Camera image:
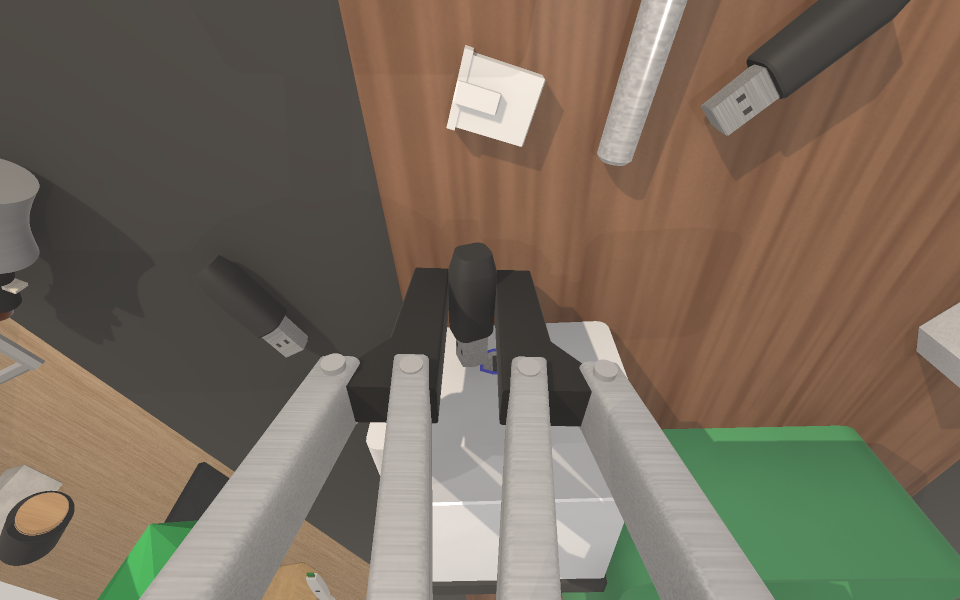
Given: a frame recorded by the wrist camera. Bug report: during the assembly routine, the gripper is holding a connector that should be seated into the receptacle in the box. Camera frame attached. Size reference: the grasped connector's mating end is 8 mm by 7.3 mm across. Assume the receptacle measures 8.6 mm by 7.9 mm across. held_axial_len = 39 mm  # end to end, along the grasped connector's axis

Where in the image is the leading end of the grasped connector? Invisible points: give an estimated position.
(470, 358)

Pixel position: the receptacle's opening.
(496, 361)

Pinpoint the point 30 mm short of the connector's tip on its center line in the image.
(472, 279)

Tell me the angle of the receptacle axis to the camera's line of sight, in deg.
43°

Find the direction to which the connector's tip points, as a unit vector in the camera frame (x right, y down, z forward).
[-0.03, 0.78, 0.62]

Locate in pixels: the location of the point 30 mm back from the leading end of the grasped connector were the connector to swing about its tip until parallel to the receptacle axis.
(462, 279)

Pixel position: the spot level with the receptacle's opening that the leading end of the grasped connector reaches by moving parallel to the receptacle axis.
(471, 364)

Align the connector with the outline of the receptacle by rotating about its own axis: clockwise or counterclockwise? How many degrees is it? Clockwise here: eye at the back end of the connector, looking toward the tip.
clockwise, 24°

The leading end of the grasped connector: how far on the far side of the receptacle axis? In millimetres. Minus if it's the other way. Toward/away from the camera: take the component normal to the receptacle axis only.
-0.4

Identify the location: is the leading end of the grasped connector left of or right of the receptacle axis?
left

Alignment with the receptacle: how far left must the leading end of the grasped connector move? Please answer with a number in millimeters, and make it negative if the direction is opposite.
-7.9
